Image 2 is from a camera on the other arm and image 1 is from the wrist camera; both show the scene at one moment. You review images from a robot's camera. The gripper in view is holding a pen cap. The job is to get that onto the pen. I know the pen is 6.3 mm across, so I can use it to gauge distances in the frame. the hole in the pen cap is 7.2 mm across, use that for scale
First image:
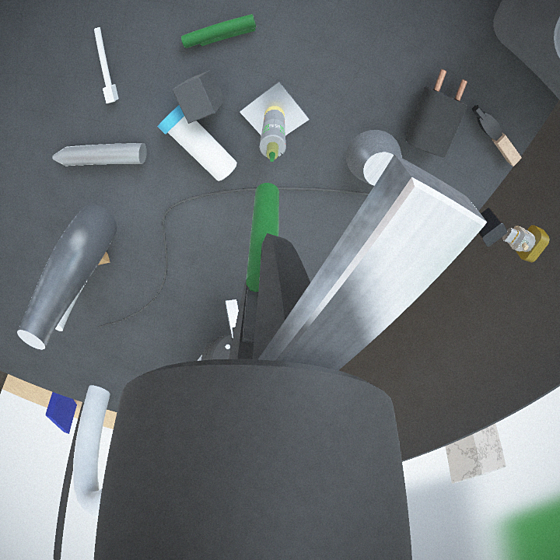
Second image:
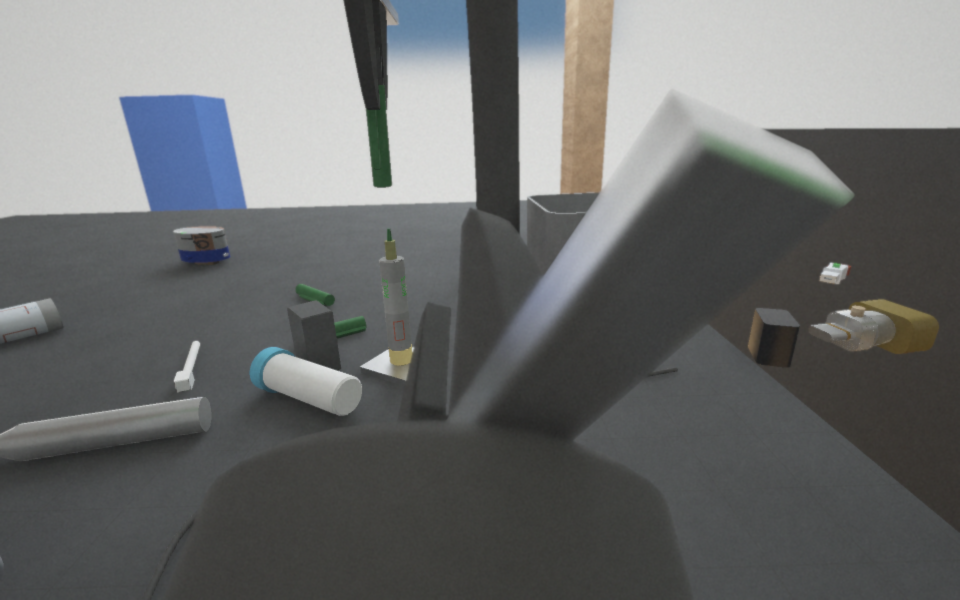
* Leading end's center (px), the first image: (267, 192)
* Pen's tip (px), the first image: (272, 160)
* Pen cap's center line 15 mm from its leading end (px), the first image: (265, 214)
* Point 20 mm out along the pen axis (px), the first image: (271, 179)
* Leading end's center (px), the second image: (382, 186)
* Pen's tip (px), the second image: (388, 228)
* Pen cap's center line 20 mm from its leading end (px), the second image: (379, 145)
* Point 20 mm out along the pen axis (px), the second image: (384, 191)
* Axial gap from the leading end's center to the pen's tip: 2.33 cm
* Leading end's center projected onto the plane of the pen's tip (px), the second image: (387, 230)
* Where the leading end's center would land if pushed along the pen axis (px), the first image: (268, 168)

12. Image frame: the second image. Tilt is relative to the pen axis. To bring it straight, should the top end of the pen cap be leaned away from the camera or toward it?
Lean it 5 degrees away from the camera.

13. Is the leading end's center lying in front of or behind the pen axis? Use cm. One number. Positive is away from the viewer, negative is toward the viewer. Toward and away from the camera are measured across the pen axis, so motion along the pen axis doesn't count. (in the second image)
-0.46

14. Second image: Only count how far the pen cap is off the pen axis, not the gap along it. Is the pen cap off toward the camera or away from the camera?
toward the camera
